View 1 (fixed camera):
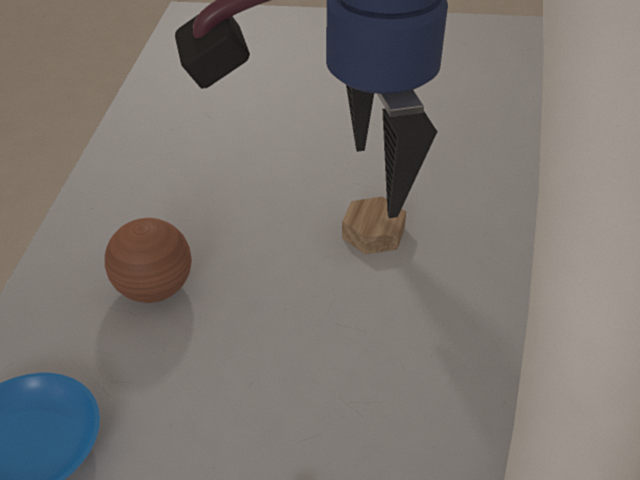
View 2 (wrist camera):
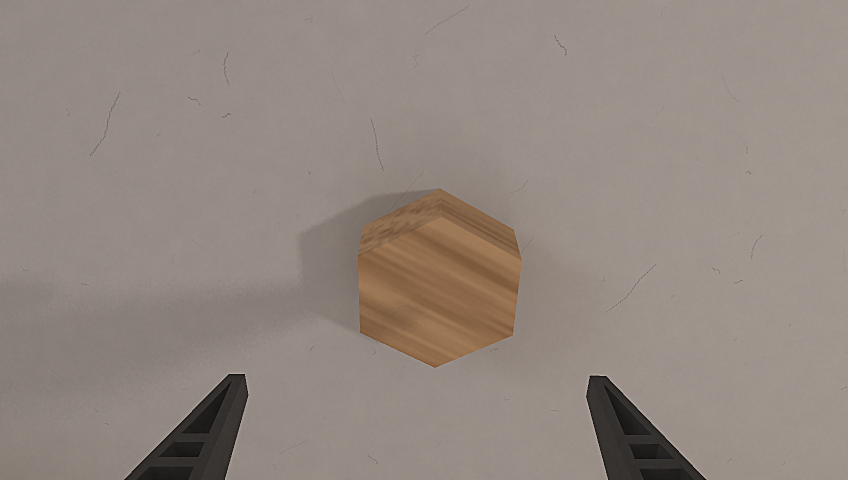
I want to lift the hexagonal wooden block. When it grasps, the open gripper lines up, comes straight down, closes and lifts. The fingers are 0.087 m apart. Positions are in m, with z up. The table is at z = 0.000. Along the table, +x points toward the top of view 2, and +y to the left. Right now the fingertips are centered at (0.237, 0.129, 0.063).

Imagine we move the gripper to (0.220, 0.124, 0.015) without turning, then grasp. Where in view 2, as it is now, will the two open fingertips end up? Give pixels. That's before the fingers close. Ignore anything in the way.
(303, 322) and (564, 323)

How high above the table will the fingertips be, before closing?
0.015 m

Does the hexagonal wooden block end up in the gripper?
Yes.
